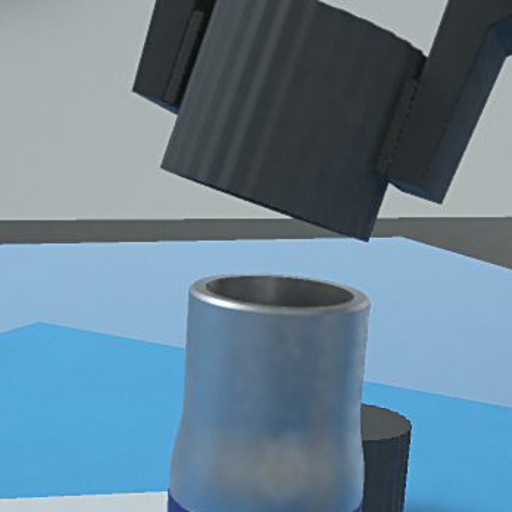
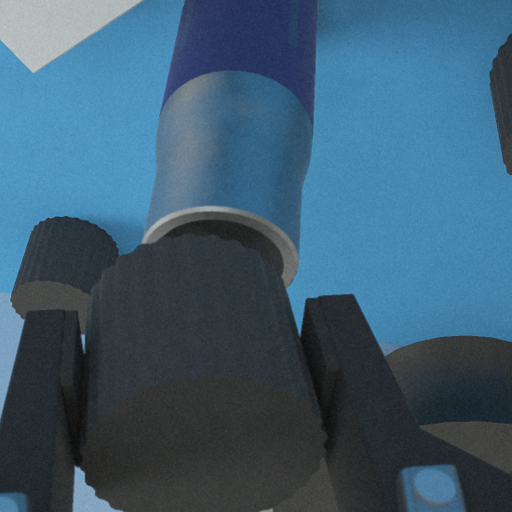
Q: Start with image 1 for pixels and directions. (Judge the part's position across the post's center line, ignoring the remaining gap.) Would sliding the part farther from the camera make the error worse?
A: Yes
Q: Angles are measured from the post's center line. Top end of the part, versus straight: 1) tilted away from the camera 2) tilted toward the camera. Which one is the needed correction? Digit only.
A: 2
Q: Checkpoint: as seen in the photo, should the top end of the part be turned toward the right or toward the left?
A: left
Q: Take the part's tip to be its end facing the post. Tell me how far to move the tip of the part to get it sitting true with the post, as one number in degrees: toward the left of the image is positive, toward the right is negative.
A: -15°
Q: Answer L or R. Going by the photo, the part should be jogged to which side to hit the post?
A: R
